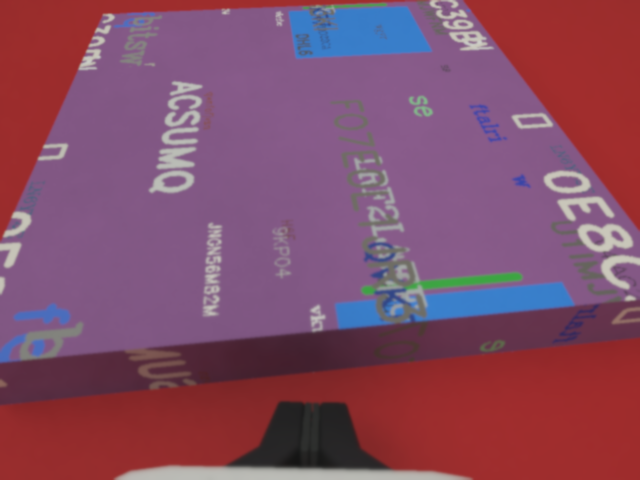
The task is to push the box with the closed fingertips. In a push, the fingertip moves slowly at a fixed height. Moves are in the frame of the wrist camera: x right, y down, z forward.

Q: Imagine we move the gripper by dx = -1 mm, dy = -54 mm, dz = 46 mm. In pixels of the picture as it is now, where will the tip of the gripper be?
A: [310, 230]

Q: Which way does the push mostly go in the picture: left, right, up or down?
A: up

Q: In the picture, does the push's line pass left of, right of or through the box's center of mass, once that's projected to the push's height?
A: Through it

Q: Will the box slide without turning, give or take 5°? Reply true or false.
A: true

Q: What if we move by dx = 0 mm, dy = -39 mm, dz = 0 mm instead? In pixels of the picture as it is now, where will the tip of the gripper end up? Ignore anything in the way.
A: [312, 279]

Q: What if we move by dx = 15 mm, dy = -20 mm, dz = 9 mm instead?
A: [362, 340]
